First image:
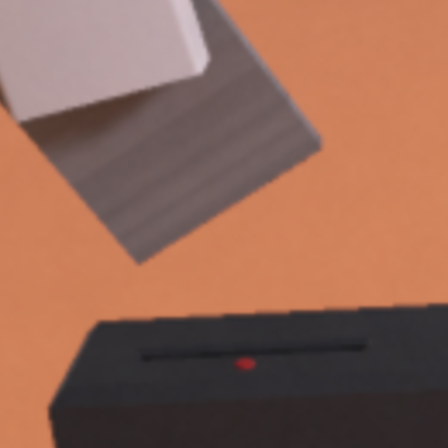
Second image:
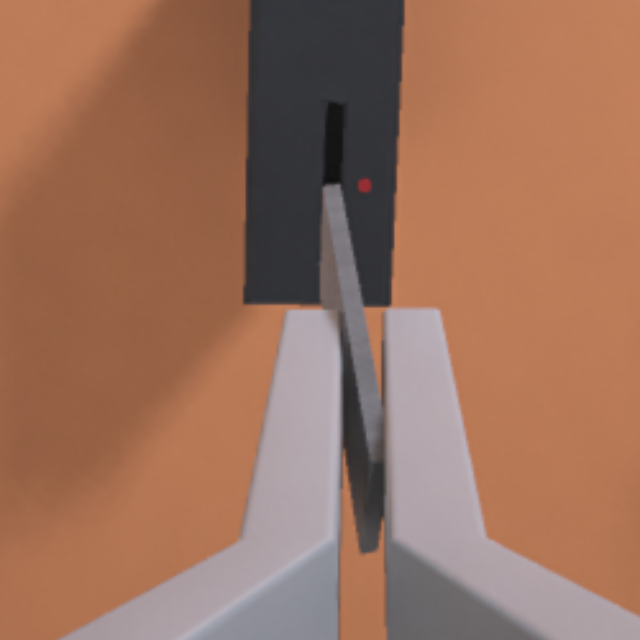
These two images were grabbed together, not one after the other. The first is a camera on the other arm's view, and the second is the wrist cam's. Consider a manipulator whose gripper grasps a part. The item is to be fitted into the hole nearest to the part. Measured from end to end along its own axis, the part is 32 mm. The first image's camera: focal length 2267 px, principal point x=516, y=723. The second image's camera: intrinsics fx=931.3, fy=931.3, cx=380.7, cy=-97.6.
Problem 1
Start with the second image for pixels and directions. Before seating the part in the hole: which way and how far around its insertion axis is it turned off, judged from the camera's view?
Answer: counterclockwise 2°
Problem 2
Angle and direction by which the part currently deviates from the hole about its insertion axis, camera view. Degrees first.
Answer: 2° counterclockwise
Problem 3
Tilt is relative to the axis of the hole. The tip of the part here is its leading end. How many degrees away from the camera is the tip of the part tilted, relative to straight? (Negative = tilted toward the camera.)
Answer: -29°
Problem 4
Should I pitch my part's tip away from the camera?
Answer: Yes.
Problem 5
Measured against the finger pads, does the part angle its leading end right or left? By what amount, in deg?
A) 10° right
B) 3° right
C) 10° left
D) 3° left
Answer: C
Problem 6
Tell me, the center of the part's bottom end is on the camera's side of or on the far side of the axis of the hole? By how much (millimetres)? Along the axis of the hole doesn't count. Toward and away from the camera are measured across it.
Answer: far side, 0.2 mm
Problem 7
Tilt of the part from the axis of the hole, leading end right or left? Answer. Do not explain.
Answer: left
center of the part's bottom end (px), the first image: x=230, y=204
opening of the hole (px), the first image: x=250, y=349
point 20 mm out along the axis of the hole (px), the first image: x=226, y=168
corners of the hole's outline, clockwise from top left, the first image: x=140, y=350, x=365, y=339, x=362, y=348, x=136, y=359
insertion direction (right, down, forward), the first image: [0.06, 0.86, 0.51]
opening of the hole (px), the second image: x=332, y=183
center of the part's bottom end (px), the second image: x=329, y=240
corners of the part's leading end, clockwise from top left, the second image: x=322, y=185, x=339, y=183, x=334, y=289, x=319, y=291
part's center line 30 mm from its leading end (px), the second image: x=371, y=490
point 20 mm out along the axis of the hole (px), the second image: x=328, y=254
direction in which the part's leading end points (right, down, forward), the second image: [-0.19, -0.60, 0.77]
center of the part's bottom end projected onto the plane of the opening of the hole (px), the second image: x=332, y=184
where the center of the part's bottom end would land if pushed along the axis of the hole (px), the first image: x=249, y=349
